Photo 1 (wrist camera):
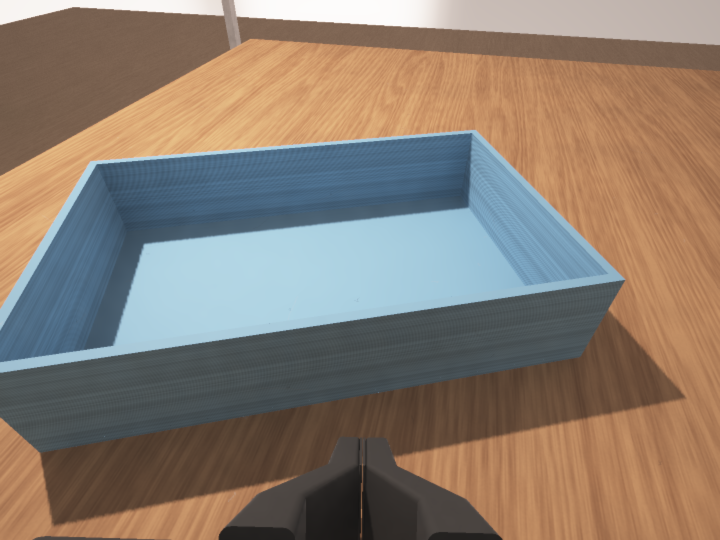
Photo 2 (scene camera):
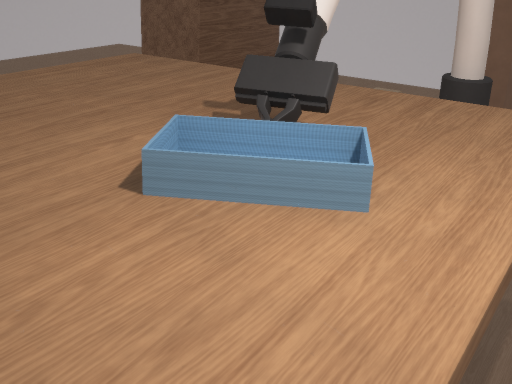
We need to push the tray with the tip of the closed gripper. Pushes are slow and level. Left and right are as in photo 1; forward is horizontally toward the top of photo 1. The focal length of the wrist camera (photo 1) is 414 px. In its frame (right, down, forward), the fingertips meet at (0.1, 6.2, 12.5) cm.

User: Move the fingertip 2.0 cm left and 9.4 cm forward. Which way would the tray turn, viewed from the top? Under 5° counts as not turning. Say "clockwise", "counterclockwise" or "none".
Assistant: none
